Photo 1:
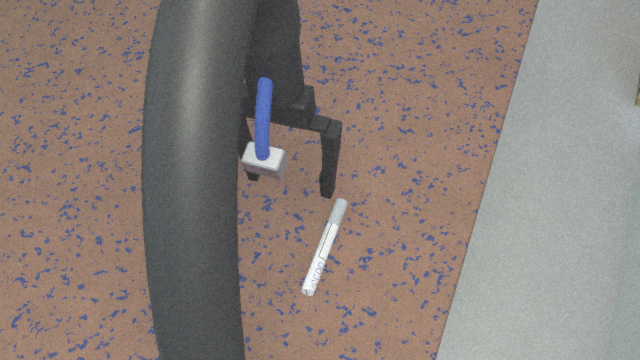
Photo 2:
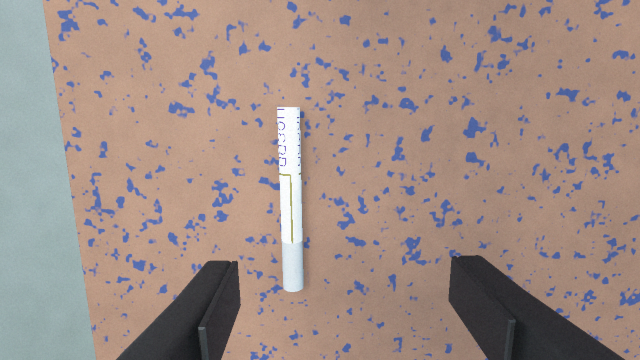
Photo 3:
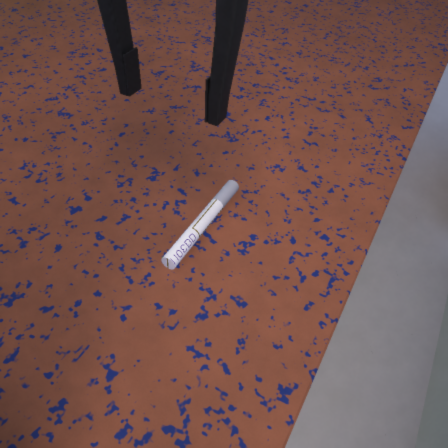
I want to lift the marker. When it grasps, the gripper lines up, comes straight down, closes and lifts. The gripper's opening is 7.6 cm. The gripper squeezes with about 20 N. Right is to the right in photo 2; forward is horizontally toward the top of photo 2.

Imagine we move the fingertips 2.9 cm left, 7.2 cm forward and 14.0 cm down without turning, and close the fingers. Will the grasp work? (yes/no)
no

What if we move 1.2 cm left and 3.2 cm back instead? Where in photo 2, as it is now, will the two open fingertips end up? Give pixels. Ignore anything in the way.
(213, 358) and (412, 354)

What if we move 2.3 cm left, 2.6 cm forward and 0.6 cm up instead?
(159, 220) and (392, 215)

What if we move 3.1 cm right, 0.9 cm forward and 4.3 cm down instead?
(323, 218) and (480, 215)

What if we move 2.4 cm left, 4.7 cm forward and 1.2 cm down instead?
(173, 149) and (382, 146)

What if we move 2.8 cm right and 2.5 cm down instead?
(316, 253) and (491, 249)

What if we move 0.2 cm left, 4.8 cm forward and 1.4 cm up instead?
(212, 158) and (473, 154)

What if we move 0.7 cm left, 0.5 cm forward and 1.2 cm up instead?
(209, 288) and (444, 283)
